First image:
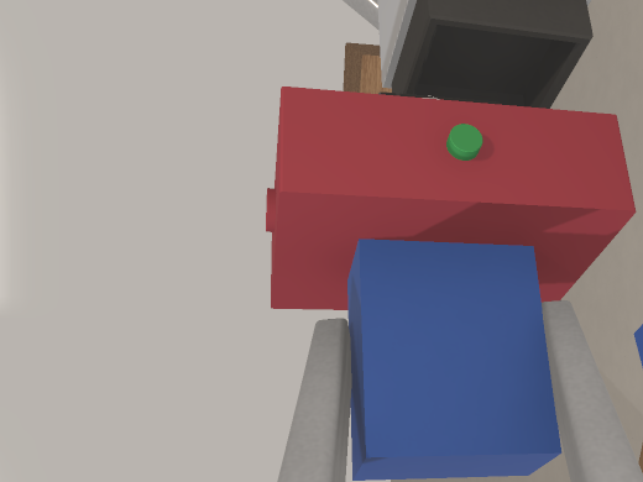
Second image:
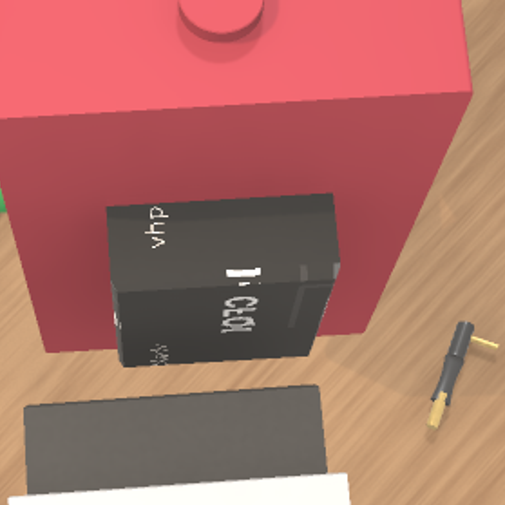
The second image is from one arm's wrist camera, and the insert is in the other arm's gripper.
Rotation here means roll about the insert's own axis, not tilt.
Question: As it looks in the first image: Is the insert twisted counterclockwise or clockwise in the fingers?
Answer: clockwise

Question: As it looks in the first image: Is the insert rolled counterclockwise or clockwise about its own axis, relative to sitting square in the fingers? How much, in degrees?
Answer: clockwise, 15°

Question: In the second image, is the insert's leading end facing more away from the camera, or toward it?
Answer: toward
